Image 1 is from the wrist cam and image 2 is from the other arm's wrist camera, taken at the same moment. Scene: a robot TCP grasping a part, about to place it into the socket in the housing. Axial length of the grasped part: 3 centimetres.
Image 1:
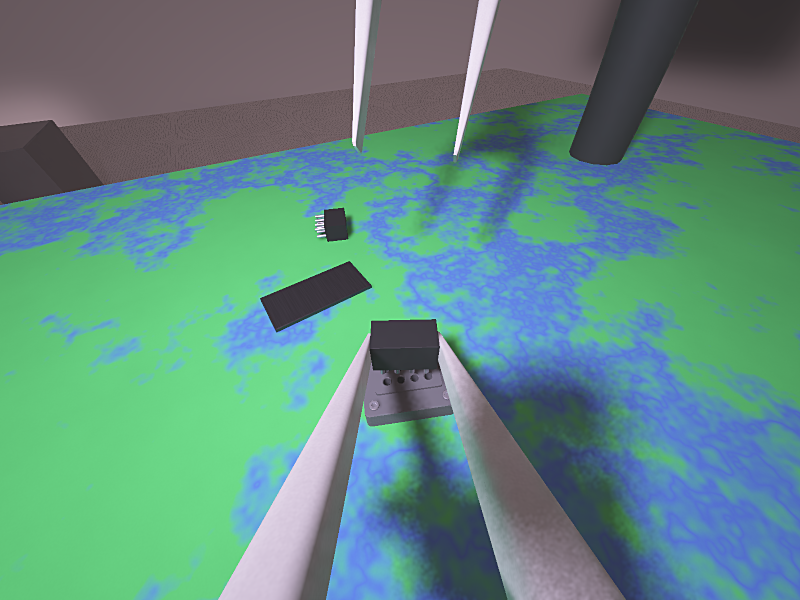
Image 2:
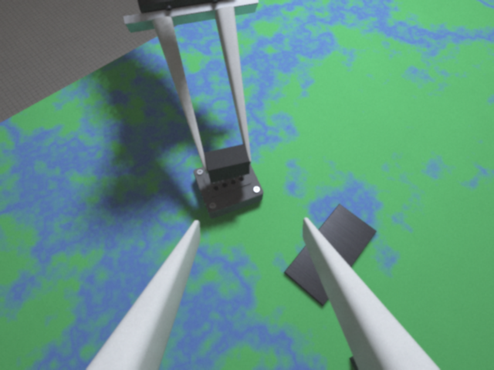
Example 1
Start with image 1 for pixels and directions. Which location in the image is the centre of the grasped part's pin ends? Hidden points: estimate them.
(404, 364)
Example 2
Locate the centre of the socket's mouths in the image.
(406, 372)
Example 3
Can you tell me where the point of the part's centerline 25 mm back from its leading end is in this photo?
(404, 339)
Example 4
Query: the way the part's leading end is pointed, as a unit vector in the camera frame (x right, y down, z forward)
[0.02, 0.68, 0.73]
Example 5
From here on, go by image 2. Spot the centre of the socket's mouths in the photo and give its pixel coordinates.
(227, 179)
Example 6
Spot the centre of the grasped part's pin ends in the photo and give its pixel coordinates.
(228, 175)
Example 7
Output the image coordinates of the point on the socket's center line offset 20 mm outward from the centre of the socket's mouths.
(226, 168)
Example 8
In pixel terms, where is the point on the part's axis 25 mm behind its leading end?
(226, 160)
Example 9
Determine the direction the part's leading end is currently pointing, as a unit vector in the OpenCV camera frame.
[-0.01, 0.44, 0.90]
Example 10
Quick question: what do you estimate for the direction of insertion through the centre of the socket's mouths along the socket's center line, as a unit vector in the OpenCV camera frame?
[-0.01, 0.44, 0.90]
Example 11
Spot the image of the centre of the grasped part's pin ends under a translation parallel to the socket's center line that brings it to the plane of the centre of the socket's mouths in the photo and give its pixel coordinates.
(228, 179)
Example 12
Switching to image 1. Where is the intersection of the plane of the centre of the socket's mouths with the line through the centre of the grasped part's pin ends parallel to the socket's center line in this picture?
(404, 372)
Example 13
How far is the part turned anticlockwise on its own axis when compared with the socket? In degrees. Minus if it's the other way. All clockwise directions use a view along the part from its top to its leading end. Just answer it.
-7
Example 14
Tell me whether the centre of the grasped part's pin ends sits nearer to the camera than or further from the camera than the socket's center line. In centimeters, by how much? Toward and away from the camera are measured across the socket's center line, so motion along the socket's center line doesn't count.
further, 0.01 cm
